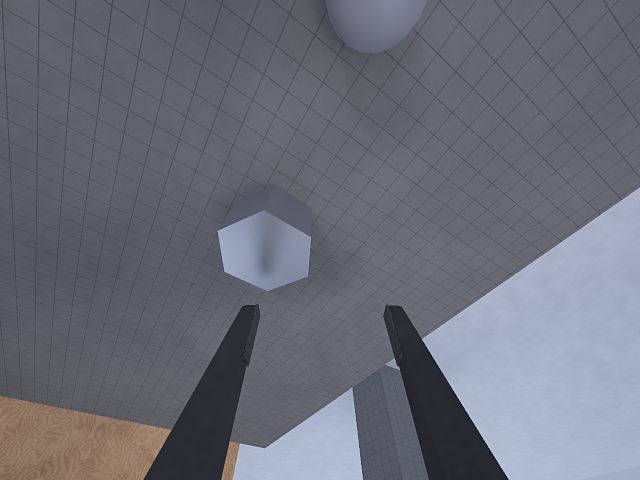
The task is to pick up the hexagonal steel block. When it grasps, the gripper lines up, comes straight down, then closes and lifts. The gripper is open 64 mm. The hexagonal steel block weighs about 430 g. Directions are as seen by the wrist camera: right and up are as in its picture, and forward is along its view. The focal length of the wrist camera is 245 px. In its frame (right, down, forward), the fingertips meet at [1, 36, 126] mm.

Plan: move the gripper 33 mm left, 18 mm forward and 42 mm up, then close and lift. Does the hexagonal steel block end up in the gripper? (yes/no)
yes
